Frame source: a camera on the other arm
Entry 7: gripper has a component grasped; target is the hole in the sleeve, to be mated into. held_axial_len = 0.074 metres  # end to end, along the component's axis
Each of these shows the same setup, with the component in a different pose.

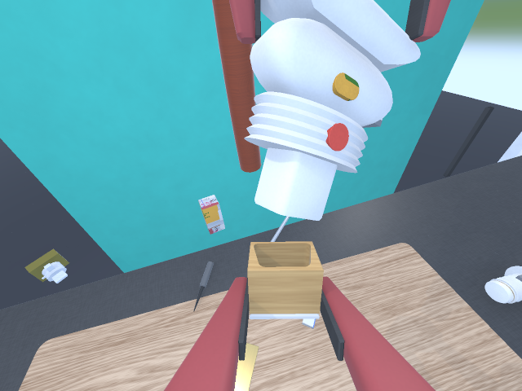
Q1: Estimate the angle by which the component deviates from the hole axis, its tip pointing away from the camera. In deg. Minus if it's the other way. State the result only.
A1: -15

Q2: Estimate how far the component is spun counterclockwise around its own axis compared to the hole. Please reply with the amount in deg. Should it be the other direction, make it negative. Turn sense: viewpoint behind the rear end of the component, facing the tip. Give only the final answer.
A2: 26

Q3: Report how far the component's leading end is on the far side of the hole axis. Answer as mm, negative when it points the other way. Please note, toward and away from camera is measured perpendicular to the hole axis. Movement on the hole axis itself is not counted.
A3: -2
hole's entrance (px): (283, 254)

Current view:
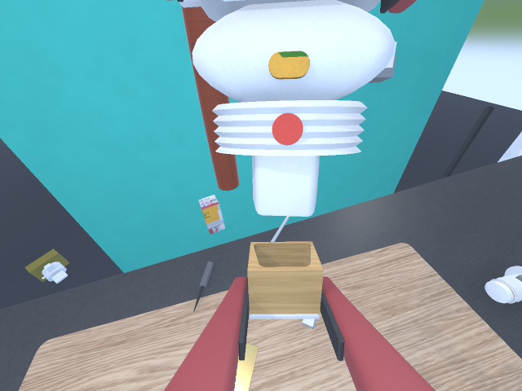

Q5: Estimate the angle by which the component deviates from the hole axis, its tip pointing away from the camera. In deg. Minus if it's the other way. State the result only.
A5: -1

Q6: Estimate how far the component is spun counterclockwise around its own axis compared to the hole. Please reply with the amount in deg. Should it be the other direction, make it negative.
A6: -5

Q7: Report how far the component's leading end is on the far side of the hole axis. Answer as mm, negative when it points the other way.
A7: -3
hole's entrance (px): (283, 254)

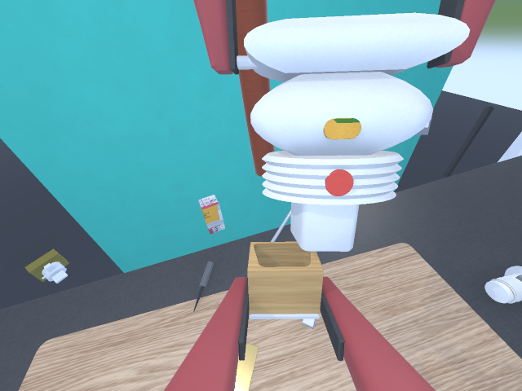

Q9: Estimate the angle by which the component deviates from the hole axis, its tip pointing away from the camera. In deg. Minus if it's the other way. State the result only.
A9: 0

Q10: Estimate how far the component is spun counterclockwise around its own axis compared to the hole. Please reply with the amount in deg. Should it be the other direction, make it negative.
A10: -2

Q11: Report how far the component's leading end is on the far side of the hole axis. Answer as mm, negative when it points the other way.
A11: 4
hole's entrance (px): (283, 254)

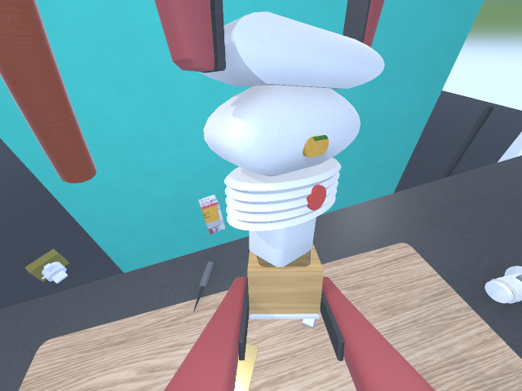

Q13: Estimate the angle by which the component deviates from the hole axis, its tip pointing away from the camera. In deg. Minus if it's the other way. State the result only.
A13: 5

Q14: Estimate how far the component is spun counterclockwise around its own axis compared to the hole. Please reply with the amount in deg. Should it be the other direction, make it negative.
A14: 39
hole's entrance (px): (283, 254)

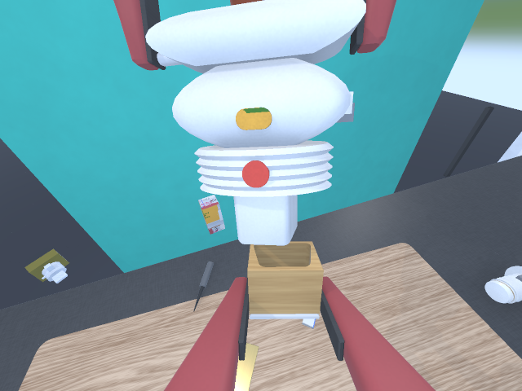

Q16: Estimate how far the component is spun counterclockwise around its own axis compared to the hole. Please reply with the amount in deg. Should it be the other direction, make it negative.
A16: -8
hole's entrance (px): (283, 254)

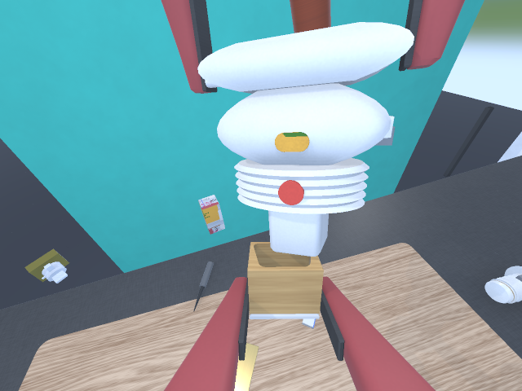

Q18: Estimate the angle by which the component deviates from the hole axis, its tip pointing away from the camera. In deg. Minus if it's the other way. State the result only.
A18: 3

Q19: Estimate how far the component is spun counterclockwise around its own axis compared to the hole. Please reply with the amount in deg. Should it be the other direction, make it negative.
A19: -16

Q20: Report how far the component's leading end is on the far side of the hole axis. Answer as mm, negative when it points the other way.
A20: 4
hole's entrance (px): (283, 254)
